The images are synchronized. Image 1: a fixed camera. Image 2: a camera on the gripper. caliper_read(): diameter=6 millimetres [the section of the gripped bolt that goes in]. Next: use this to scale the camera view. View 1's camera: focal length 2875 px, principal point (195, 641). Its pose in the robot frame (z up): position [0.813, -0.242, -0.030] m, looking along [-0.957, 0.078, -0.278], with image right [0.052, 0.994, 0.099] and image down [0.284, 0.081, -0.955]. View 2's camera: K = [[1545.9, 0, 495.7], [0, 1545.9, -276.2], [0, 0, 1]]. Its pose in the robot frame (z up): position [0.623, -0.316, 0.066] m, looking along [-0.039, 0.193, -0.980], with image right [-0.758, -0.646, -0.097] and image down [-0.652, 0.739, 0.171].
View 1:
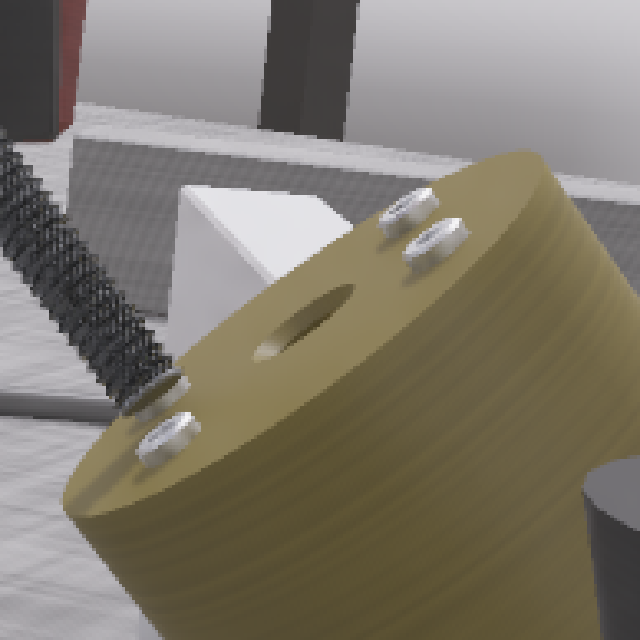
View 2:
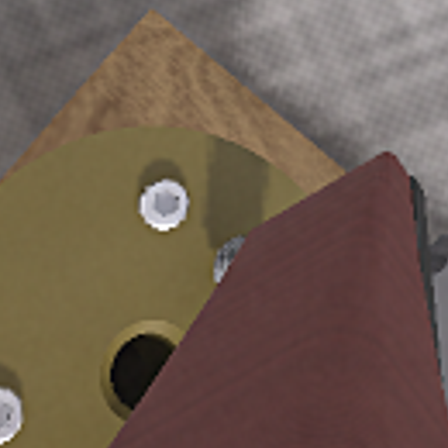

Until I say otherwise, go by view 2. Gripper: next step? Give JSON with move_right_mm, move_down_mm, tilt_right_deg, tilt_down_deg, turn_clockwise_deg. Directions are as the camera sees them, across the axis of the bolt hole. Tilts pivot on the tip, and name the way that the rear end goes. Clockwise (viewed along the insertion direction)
{"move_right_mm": -7.6, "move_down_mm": 9.7, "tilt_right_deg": -17, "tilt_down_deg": -10, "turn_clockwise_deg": 0}
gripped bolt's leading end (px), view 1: (154, 395)
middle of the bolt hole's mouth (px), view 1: (303, 322)
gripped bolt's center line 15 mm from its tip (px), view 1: (36, 237)
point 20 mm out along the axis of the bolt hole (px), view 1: (144, 103)
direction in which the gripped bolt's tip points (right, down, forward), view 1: [0.59, 0.80, -0.08]
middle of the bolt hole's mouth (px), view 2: (149, 371)
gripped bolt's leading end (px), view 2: (238, 266)
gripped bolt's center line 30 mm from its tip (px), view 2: (408, 314)
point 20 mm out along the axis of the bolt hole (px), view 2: (188, 370)
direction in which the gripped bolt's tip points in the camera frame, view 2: [-0.61, 0.14, 0.78]
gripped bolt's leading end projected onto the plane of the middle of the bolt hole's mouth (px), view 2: (234, 267)
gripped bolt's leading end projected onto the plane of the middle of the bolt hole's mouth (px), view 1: (170, 417)
